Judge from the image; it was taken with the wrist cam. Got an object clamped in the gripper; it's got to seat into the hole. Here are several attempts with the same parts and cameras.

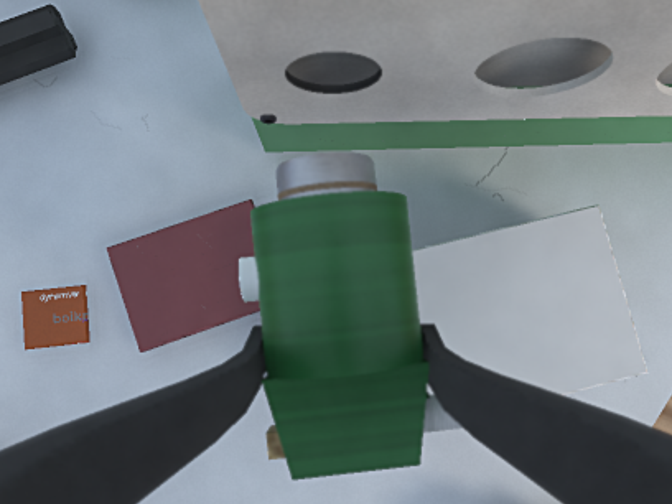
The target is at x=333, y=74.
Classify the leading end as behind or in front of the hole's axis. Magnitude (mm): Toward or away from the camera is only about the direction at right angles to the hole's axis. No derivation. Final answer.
2.0 mm in front
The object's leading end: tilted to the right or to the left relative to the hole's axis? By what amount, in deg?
4° left
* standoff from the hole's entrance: 20.7 mm

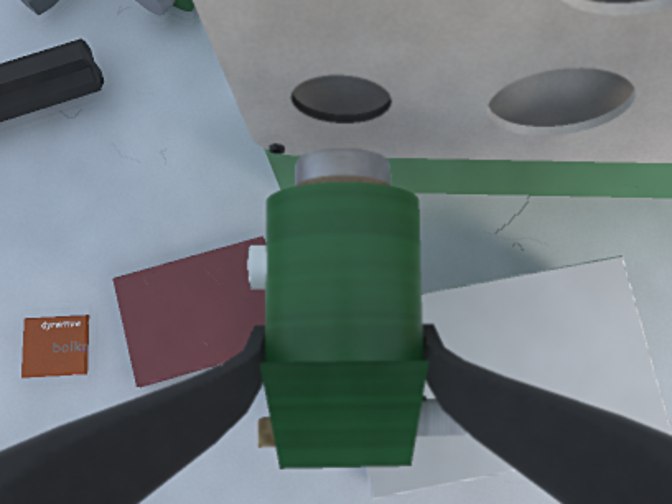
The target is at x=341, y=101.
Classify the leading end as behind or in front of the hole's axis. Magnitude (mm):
7.0 mm behind
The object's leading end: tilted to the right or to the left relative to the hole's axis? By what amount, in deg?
2° left
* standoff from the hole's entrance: 11.2 mm

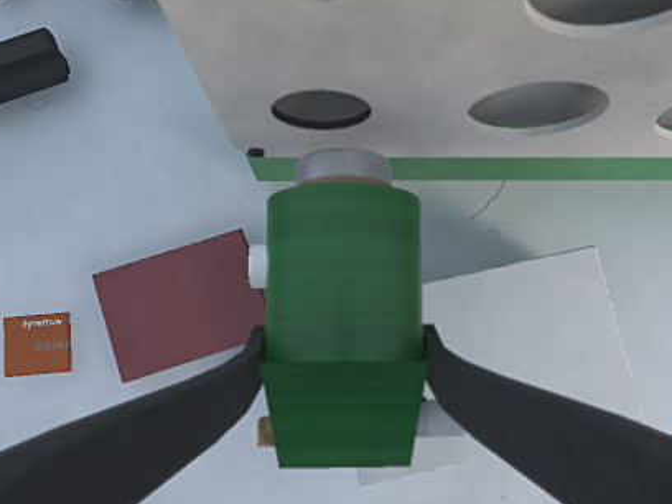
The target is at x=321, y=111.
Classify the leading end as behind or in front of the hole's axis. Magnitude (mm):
5.1 mm behind
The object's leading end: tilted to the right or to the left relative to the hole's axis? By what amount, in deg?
0°
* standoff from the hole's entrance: 9.8 mm

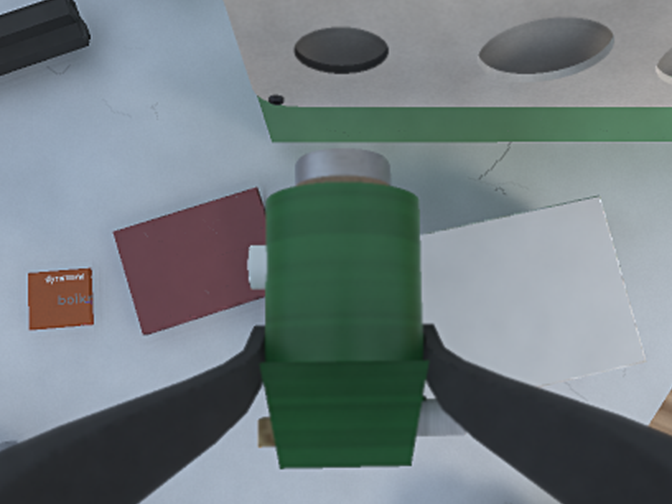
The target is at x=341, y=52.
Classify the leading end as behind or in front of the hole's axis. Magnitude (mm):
0.0 mm
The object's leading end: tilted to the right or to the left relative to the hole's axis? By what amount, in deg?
0°
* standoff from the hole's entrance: 26.0 mm

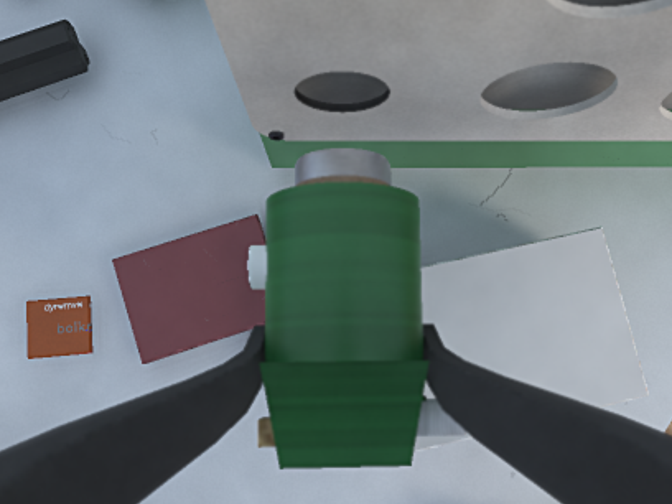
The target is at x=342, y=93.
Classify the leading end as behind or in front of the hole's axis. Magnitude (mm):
0.0 mm
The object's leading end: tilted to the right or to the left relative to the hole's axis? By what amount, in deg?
0°
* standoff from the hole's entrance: 16.2 mm

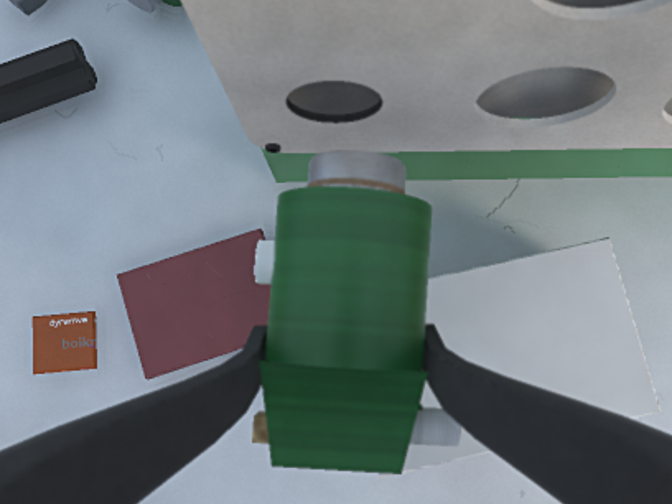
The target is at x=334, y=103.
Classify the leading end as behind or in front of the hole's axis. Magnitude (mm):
0.4 mm in front
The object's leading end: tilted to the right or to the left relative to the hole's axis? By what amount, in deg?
5° right
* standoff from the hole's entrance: 14.1 mm

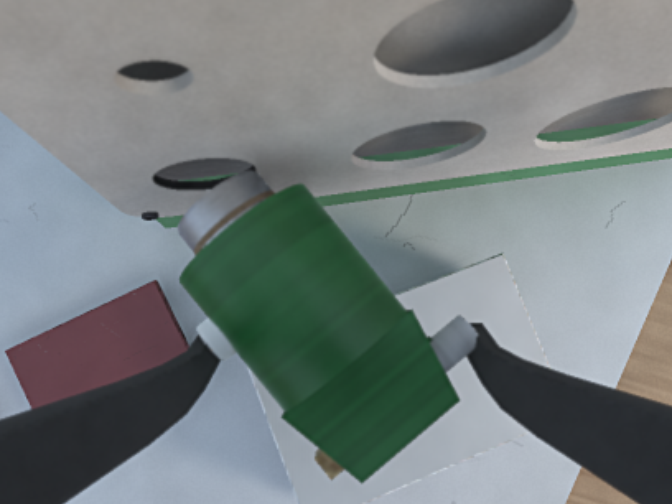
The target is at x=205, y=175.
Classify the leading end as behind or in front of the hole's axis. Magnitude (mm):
0.8 mm behind
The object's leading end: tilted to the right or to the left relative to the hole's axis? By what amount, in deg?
30° left
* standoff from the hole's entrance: 5.6 mm

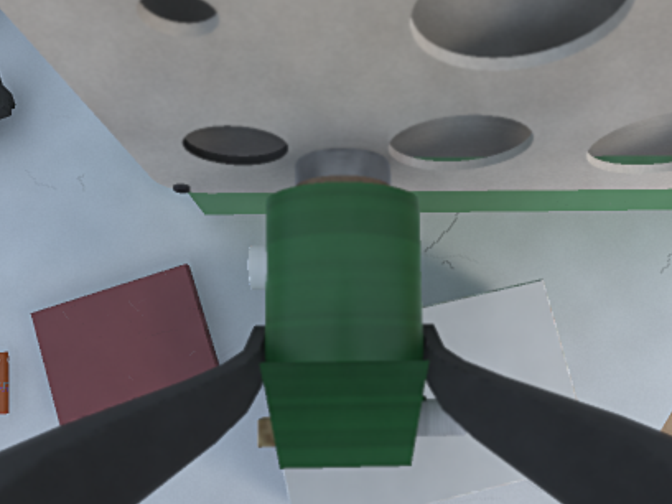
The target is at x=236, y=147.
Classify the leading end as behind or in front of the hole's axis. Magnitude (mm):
6.8 mm behind
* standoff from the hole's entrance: 0.5 mm
